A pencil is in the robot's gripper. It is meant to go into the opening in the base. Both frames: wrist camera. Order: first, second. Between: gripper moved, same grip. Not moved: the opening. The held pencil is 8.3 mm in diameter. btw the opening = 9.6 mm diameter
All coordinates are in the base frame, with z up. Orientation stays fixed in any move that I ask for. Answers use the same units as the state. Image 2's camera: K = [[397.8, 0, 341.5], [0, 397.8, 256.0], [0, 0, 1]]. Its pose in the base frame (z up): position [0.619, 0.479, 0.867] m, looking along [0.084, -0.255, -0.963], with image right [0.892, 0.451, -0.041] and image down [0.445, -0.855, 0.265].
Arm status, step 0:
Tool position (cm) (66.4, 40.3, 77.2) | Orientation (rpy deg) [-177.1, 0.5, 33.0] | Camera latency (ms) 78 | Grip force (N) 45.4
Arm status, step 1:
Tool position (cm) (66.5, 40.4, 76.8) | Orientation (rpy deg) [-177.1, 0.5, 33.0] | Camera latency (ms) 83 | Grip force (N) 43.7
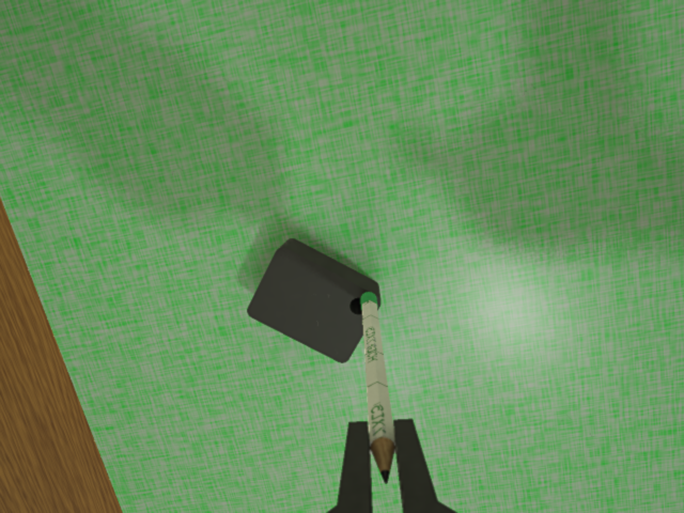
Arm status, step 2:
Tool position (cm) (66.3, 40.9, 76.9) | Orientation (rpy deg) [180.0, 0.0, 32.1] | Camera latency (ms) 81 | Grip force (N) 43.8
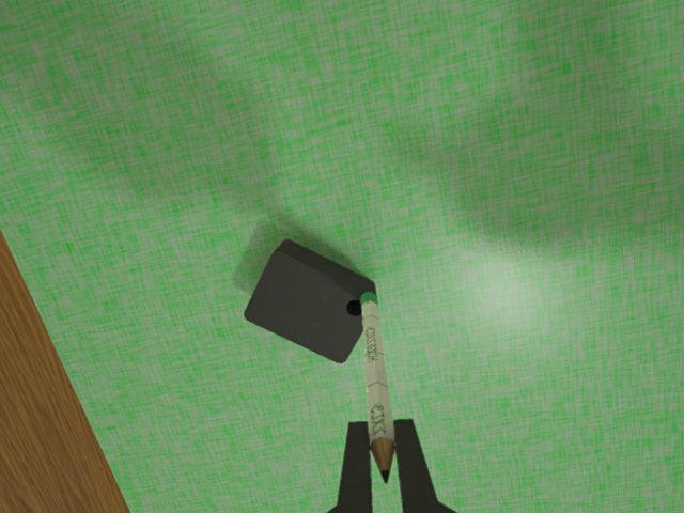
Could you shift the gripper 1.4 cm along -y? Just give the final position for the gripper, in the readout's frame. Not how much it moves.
(66.3, 39.5, 76.9)
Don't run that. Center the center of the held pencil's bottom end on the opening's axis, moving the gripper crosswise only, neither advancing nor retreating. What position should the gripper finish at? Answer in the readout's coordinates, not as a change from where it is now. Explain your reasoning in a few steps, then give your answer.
Now at (66.3, 40.9, 76.9)
Move by (-0.4, -0.8, 0.0)
x: 66.3 - 0.4 = 65.9
y: 40.9 - 0.8 = 40.1
z: 76.9 + 0.0 = 76.9
=> (65.9, 40.1, 76.9)
